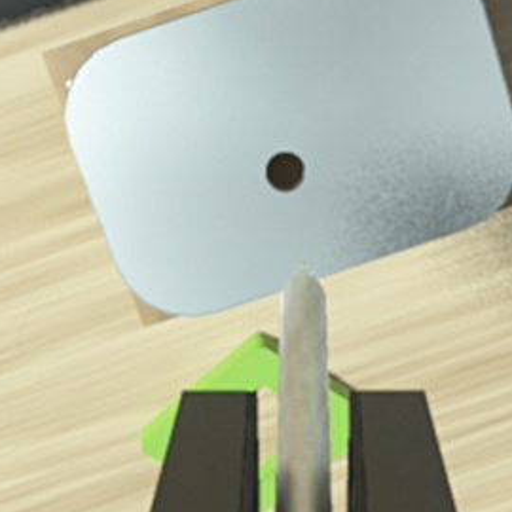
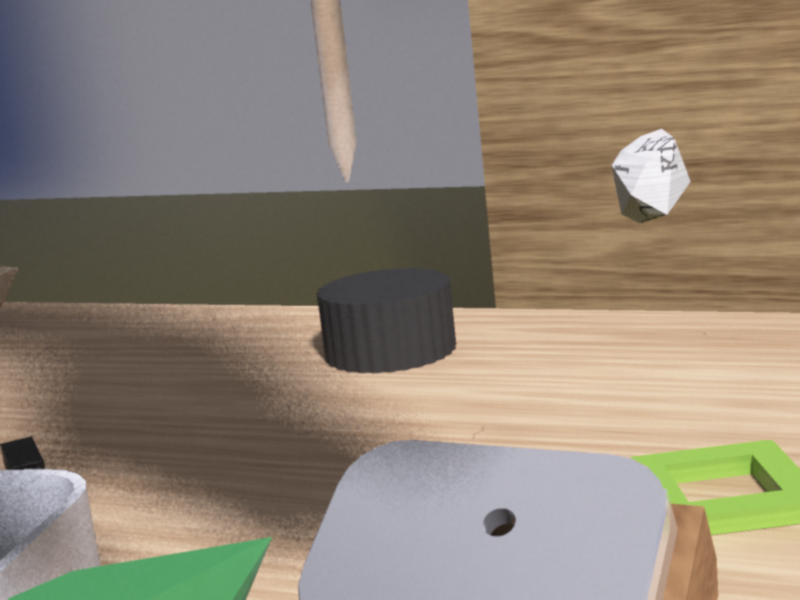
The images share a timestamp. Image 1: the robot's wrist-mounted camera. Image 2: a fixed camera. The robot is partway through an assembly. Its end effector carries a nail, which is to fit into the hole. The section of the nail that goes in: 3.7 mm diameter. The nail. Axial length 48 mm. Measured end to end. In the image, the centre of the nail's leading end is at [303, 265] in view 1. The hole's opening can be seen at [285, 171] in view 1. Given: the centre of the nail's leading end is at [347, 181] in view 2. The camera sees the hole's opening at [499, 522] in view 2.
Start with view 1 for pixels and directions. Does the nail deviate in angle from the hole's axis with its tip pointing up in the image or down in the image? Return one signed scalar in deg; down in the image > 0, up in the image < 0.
-18
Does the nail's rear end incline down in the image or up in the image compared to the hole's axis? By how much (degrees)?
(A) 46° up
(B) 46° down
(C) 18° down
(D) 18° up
C
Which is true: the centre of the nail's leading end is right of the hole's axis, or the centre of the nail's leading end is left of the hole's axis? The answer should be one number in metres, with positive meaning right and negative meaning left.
0.000
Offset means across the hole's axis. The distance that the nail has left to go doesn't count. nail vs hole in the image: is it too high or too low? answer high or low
high
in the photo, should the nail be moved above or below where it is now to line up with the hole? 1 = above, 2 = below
2
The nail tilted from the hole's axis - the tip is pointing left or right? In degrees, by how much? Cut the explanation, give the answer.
right, 2°
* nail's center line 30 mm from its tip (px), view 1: [303, 484]
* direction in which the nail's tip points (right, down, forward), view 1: [0.00, -0.55, 0.84]
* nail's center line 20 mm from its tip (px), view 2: [329, 34]
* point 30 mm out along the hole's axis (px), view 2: [451, 411]
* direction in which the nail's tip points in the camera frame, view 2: [0.09, 0.86, 0.50]
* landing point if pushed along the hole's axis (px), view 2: [496, 526]
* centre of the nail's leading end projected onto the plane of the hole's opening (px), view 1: [285, 165]
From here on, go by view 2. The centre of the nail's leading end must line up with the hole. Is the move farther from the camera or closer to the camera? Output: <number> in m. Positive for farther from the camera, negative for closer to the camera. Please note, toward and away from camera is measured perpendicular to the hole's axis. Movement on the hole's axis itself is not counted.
0.001
